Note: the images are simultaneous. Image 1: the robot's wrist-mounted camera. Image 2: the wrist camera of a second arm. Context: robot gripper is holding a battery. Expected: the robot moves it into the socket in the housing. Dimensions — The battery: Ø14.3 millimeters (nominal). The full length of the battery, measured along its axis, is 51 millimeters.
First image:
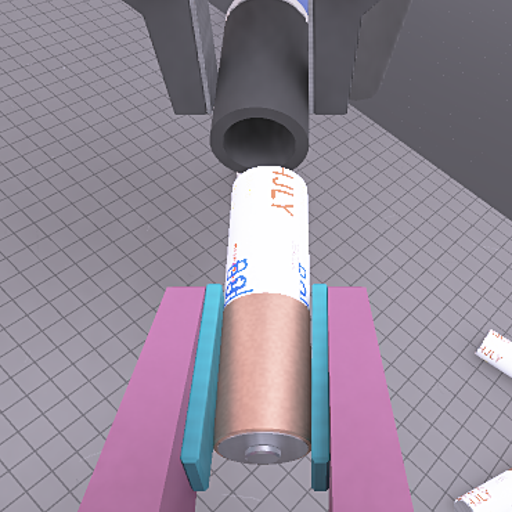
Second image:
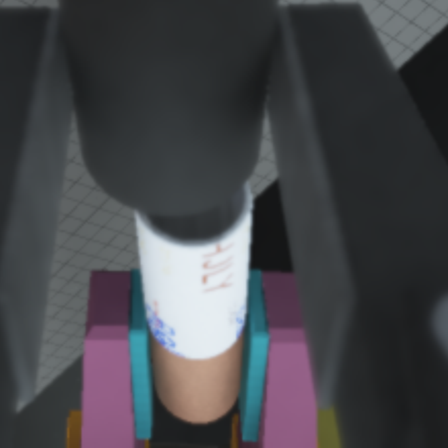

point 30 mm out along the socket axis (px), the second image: [171, 265]
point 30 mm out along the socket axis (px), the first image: [250, 269]
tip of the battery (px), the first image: [270, 191]
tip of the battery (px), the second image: [192, 193]
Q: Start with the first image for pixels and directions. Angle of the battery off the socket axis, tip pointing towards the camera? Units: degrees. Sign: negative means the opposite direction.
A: -3
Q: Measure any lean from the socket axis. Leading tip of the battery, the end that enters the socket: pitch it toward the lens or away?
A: Toward the lens
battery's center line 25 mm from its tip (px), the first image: [267, 301]
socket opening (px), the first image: [259, 144]
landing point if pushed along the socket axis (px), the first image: [272, 145]
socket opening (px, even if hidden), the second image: [169, 133]
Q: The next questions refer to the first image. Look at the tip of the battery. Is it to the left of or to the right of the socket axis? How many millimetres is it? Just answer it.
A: 2.6 mm right
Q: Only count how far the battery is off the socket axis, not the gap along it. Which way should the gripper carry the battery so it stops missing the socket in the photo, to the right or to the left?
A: It should carry it to the left.
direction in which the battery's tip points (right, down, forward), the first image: [-0.02, -0.80, 0.60]
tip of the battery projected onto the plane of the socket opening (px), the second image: [193, 133]
